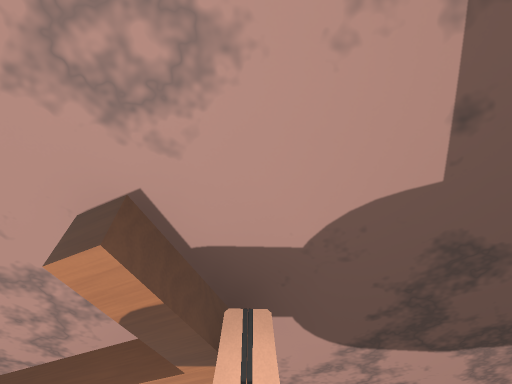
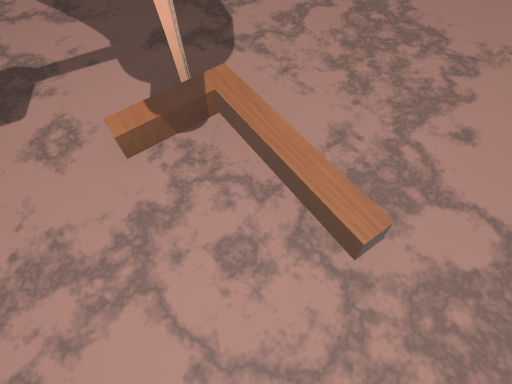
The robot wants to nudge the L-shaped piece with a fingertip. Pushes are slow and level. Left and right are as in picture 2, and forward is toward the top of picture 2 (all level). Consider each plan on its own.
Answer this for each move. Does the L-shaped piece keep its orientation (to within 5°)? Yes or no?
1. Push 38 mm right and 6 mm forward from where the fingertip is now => No
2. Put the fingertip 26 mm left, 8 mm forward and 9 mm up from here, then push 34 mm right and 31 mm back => Yes
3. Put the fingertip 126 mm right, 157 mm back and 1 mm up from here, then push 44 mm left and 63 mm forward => Yes
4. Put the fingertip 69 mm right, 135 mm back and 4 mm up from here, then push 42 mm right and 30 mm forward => No
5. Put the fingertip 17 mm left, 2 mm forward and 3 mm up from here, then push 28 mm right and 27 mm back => Yes
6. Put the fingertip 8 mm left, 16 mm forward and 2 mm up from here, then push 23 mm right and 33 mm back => Yes
